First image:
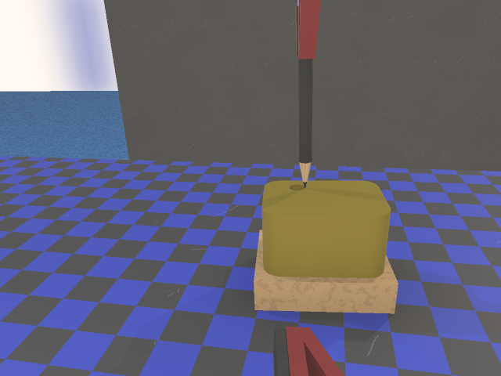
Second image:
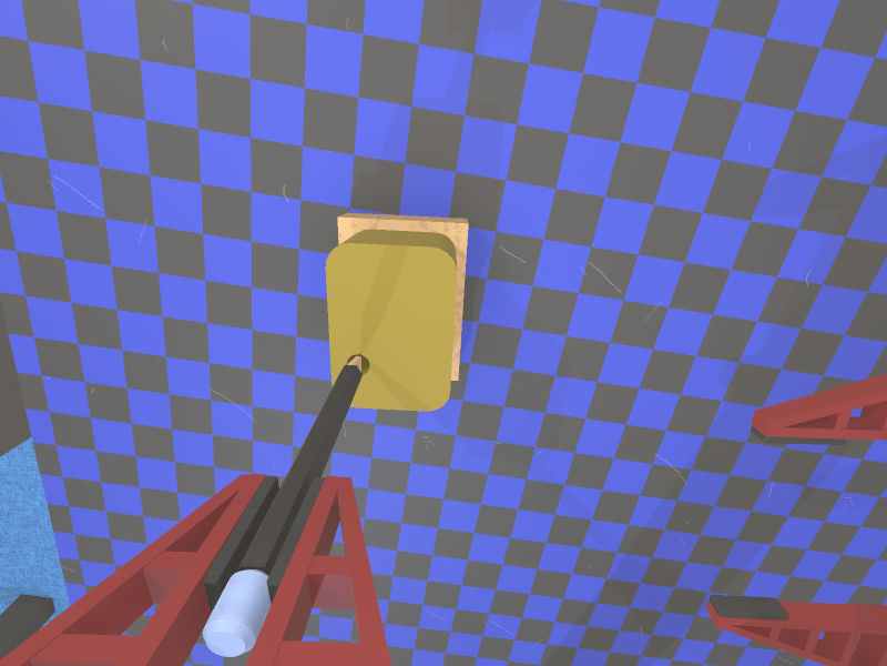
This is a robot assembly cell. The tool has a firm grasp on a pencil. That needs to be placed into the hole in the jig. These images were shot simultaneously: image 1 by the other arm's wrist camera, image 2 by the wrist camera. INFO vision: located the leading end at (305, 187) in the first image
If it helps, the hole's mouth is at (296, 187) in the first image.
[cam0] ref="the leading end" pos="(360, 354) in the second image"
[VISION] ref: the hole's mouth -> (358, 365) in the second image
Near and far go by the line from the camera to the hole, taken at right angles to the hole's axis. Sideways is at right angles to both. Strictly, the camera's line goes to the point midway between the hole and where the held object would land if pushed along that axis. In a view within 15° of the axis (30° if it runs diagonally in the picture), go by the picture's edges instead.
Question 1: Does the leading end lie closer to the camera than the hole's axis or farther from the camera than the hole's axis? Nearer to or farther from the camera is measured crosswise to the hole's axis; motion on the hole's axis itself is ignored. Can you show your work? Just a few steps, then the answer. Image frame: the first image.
The first image: leading end at (305, 187), hole at (296, 187)
The second image: leading end at (360, 354), hole at (358, 365)
Let g be the gap along the axis, d the offset away from the first image's camera, and s the offset to the right in the first image
s ≈ 4.1 mm
In the first image it looks -0.1 mm out along the axis: 0.92 g + 0.39 d = -0.1
In the second image it looks -1.0 mm across the axis (right is positive): -0.93 d - 0.37 s = -1.0
Solving: g = 0.1 mm, d = -0.6 mm
Answer: closer

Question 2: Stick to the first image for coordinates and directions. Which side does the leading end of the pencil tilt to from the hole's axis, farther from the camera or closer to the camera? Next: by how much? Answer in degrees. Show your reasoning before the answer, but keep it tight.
If it were straight, the pencil would be seen about 67° from end-on
It's seen about 67° from end-on
Its rear end leans 67 - 67 = 0°
Answer: 0°
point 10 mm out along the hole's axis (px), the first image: (297, 169)
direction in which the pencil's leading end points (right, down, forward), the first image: [0.05, 0.92, 0.40]
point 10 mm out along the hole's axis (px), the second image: (351, 378)
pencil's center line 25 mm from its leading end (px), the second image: (343, 390)
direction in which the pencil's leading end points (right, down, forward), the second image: [0.01, -0.37, 0.93]
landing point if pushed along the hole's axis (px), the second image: (360, 354)
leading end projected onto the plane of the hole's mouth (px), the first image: (305, 188)
